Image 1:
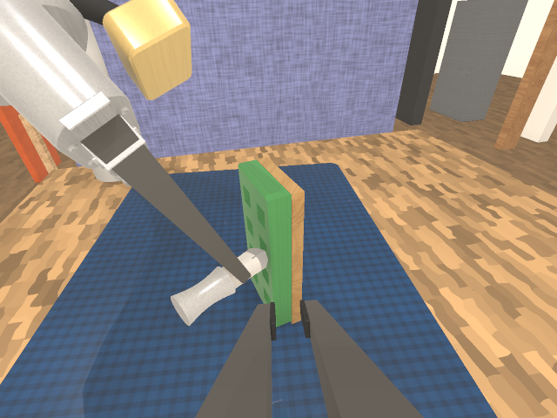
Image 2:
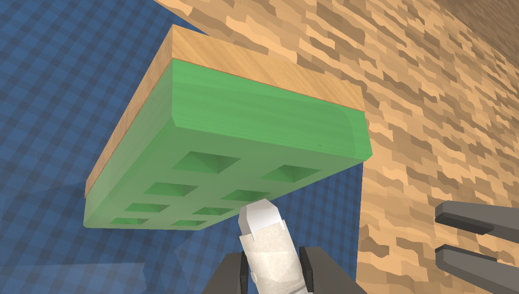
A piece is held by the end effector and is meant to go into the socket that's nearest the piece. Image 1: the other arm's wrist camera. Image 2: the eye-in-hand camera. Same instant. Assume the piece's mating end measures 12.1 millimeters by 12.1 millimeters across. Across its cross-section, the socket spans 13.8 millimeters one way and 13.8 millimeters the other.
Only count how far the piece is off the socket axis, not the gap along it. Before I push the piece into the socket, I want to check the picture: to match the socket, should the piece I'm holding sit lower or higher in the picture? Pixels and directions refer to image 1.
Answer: higher
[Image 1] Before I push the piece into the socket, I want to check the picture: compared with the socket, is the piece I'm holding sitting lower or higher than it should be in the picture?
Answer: lower
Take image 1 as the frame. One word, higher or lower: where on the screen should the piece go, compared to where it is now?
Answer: higher
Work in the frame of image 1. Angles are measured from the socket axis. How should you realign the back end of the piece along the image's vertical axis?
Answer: Tilt it up
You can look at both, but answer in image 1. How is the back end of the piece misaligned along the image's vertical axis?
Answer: Tilted down
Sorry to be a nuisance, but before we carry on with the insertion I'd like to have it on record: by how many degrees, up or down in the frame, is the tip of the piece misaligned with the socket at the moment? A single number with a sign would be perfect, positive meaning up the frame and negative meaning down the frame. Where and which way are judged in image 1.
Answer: +15°
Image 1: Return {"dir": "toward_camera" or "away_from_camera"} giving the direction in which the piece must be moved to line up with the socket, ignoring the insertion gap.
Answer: {"dir": "away_from_camera"}
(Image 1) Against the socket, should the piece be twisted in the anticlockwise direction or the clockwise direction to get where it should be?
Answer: clockwise
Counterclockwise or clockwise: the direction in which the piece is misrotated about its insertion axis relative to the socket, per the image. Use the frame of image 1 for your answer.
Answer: counterclockwise
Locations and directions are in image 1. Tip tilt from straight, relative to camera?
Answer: 14° away from the camera.
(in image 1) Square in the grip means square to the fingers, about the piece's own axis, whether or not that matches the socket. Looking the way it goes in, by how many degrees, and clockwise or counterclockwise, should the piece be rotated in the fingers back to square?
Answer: It should be rotated 20° counterclockwise back to square.
